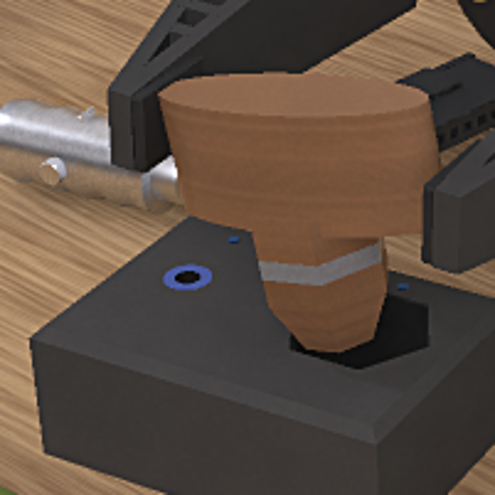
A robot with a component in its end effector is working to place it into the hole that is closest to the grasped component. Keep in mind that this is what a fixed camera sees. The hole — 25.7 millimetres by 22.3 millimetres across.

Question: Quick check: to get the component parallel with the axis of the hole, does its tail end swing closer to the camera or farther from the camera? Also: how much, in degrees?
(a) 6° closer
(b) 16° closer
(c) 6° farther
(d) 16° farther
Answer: a
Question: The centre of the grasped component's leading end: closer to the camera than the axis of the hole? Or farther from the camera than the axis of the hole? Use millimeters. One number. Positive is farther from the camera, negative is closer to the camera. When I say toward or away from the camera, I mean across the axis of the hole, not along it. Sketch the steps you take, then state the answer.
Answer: Tip at (340, 335), hole at (359, 326)
Gap along the axis ≈ 1.9 mm
Pushed straight in, it lands at (340, 345)
Its miss has a component of 17.4 px closer to the camera
Scale that way ≈ 3.21 px/mm
Offset = 17.4 / 3.21 = 5.4 mm
Final answer: -5.4
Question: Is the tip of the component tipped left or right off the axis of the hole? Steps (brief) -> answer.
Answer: Tip at (340, 335)
30 mm back along its center line: (305, 168)
If it were straight, that would be at (332, 173)
The difference has a component of 27.2 px left
At about 6.36 px/mm, that's 27.2 / 6.36 = 4.3 mm
Its tail end leans asin(4.3 / 30) = 8° that way, so its tip points right
Final answer: Right
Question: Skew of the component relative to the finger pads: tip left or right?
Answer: Right
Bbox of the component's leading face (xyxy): [306, 318, 373, 352]
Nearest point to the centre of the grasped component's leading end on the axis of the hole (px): (359, 317)
